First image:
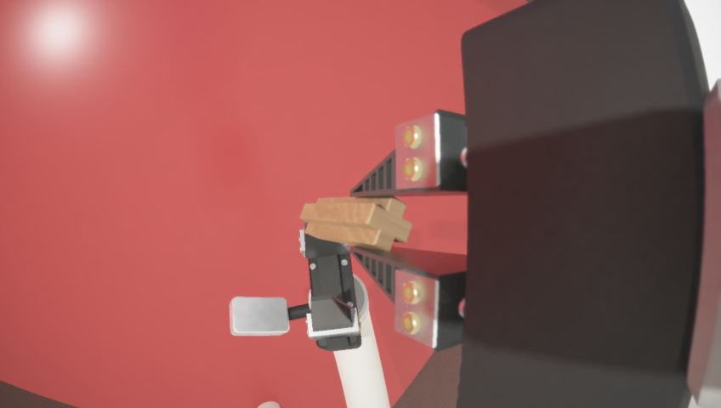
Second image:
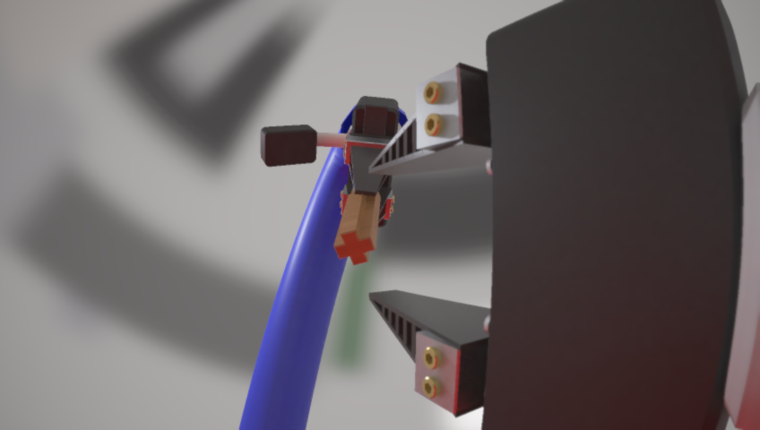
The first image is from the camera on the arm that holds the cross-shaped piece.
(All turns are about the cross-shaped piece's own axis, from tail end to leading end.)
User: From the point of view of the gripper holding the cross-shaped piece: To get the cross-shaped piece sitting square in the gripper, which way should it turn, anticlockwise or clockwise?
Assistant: Anticlockwise
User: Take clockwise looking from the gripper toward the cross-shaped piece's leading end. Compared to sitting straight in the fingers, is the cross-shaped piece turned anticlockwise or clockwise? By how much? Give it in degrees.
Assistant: Clockwise, 24°
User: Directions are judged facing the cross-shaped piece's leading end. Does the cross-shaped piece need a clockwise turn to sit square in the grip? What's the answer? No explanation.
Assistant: Yes
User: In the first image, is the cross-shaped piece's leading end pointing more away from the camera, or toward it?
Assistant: Away
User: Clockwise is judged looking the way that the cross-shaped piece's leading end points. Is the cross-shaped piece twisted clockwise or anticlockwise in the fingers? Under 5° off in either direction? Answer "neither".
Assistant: Clockwise
